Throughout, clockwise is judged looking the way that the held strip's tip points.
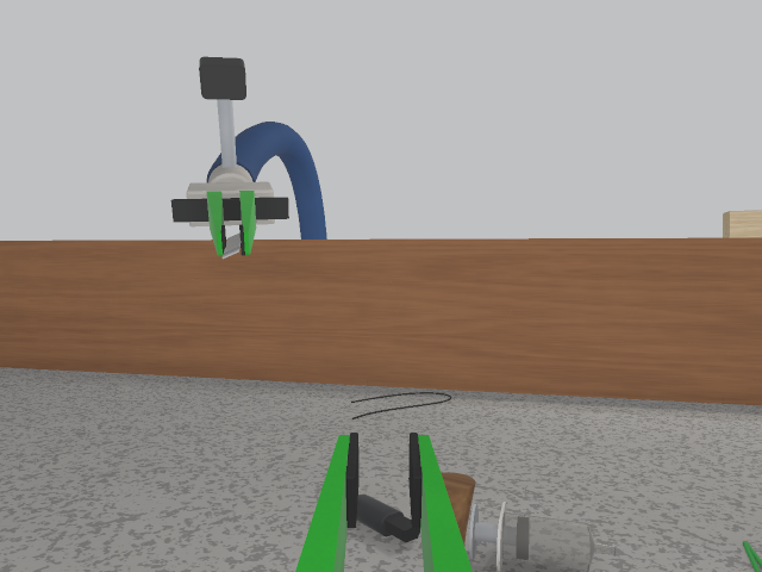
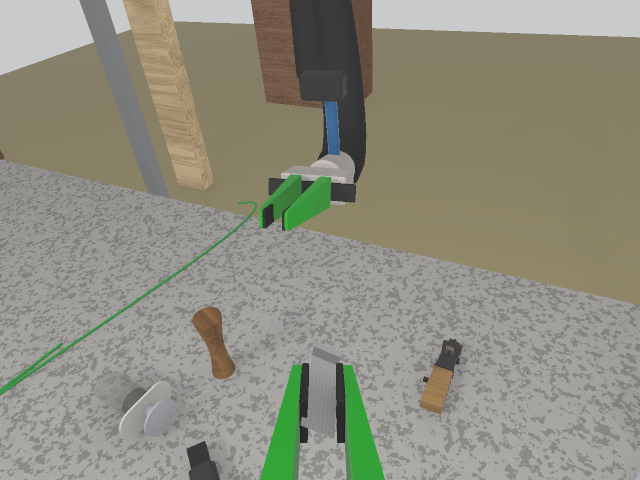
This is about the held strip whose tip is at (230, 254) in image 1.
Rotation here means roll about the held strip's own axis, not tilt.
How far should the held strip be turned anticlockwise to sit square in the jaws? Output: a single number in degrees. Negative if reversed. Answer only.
23.2
